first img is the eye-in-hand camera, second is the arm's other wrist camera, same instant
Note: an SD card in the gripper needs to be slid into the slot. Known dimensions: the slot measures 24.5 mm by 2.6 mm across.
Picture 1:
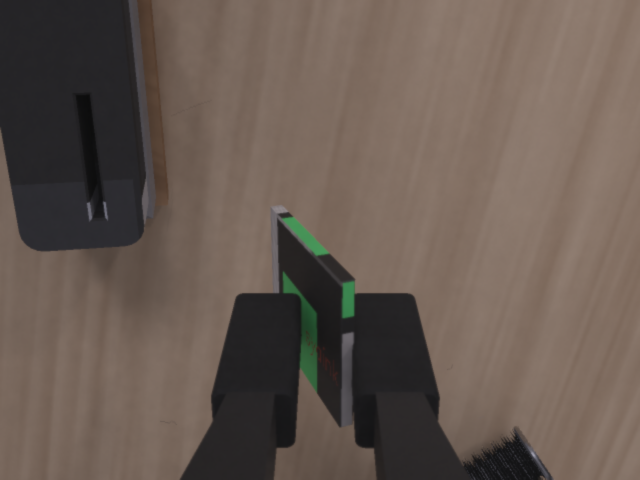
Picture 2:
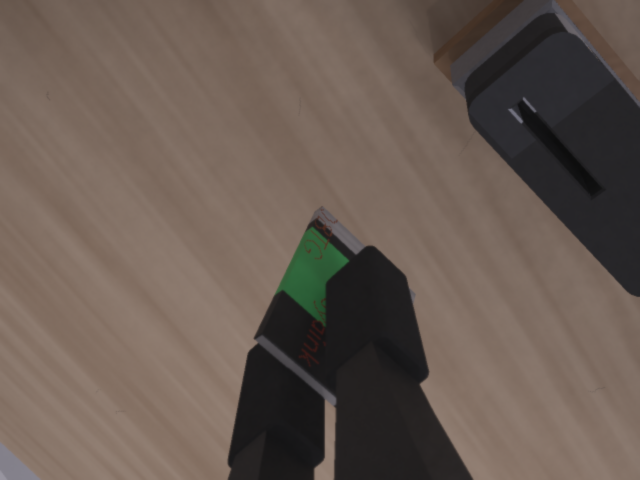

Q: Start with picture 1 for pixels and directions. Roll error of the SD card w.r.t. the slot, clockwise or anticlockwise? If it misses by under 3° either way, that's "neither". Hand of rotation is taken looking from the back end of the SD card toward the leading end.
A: neither

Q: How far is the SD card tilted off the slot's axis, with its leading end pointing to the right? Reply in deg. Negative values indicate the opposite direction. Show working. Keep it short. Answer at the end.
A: Leading end at (277, 268)
30 mm back along its center line: (342, 350)
If it were straight, that would be at (300, 356)
The difference has a component of 41.7 px to the right
At about 6.86 px/mm, that's 41.7 / 6.86 = 6.1 mm
Its back end leans asin(6.1 / 30) = 12° that way, so its leading end points to the left
Answer: -12

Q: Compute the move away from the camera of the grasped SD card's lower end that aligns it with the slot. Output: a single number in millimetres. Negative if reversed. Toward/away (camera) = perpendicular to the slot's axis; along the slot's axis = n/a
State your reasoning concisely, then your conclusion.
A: Picture 1: leading end at (277, 268), slot at (90, 159)
Picture 2: leading end at (366, 252), slot at (558, 150)
Let g be the gap along the axis, d the offset away from picture 1's camera, and s the offset to the right in picture 1
s ≈ 34.8 mm
In picture 1 it looks 4.1 mm out along the axis: 0.31 g + 0.88 d - 0.37 s = 4.1
In picture 2 it looks 3.9 mm out along the axis: 0.41 g - 0.9 d + 0.17 s = 3.9
Solving: g = 21.1 mm, d = 11.9 mm
Answer: -11.9

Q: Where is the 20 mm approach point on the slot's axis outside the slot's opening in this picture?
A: (75, 192)

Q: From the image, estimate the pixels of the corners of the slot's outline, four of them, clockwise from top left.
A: (75, 95), (89, 95), (105, 218), (91, 219)

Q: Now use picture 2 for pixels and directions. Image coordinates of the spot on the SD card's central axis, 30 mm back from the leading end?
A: (321, 377)

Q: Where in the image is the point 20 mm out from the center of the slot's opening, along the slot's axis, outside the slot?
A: (577, 196)

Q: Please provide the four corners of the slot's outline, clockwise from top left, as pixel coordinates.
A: (511, 109), (523, 100), (603, 189), (591, 197)

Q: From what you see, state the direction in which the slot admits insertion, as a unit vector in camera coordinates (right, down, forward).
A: [0.13, -0.49, 0.86]

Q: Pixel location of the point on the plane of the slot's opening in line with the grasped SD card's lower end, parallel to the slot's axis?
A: (374, 199)

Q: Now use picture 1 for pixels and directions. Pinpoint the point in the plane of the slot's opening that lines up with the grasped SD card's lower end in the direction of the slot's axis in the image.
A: (266, 225)

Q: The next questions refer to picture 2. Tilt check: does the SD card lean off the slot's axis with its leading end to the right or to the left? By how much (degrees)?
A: Right, 10°

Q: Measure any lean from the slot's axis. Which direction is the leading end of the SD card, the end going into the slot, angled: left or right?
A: right
